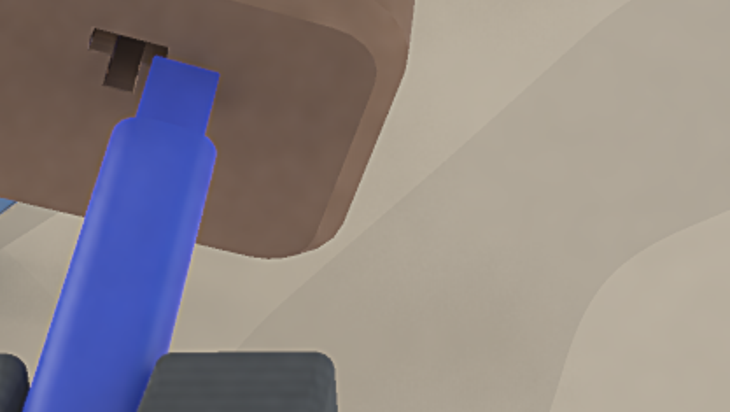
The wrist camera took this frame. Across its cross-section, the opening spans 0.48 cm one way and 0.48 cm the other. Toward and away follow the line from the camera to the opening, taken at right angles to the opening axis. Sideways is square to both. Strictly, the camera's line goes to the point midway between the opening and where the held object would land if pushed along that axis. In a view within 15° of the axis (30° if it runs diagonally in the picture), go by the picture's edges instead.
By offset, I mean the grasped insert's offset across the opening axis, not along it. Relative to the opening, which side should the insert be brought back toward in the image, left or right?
Left
